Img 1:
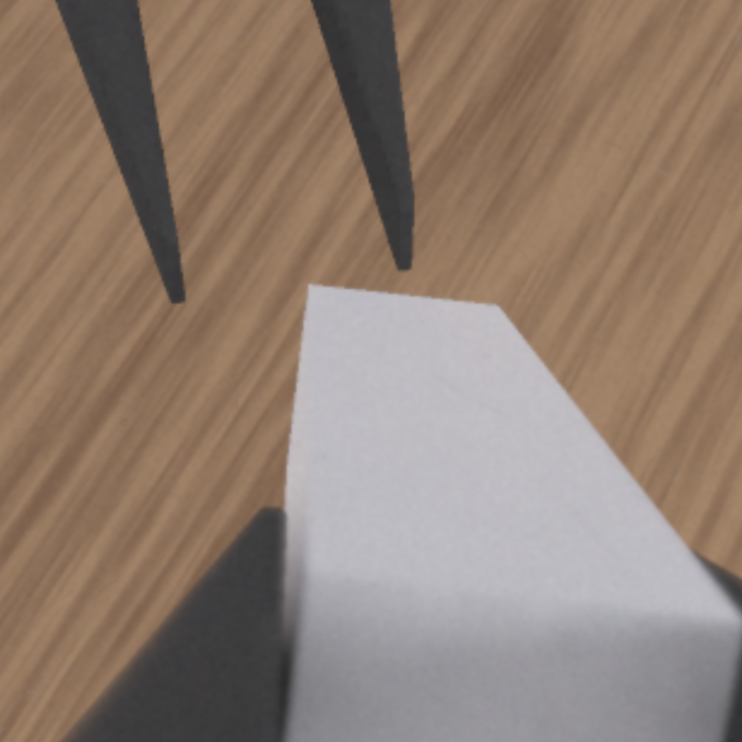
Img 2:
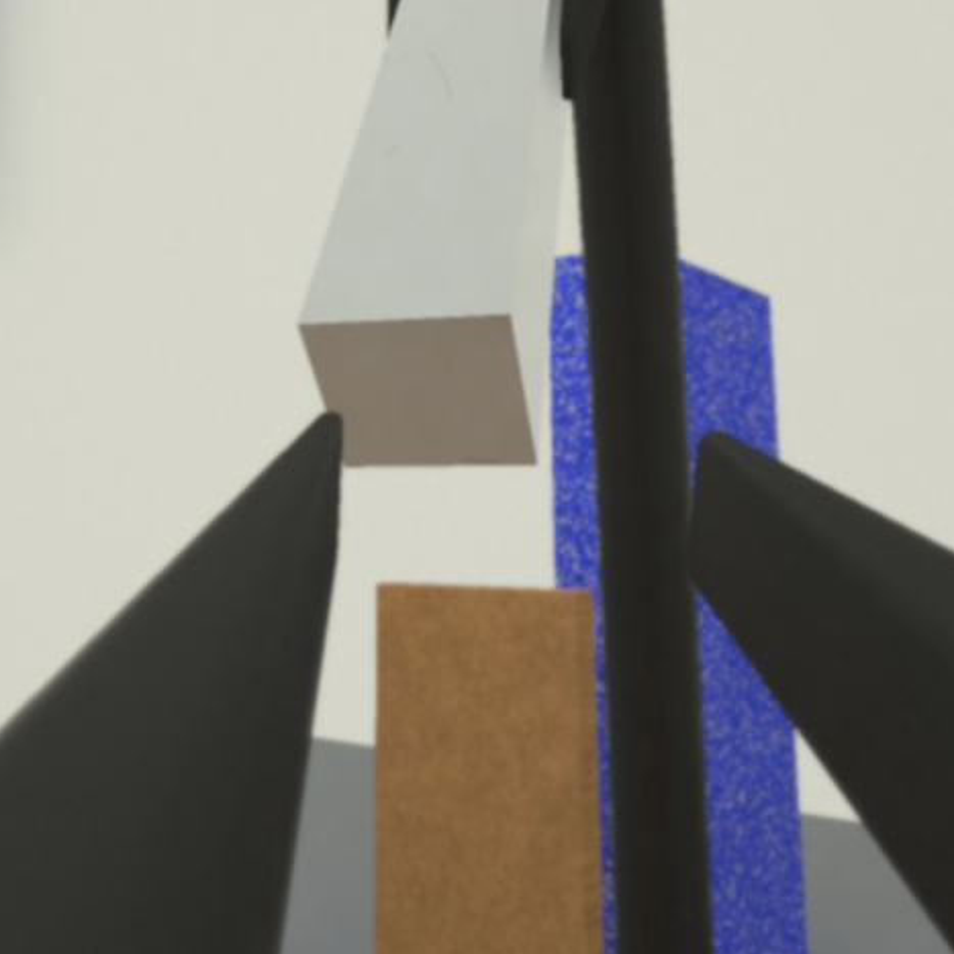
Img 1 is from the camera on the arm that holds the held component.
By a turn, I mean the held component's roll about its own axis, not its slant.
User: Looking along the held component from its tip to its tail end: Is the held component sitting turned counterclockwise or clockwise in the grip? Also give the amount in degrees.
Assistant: counterclockwise, 4°

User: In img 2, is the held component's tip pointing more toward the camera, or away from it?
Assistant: toward

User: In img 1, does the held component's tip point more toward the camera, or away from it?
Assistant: away

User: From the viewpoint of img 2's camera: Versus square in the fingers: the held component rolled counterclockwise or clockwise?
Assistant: counterclockwise
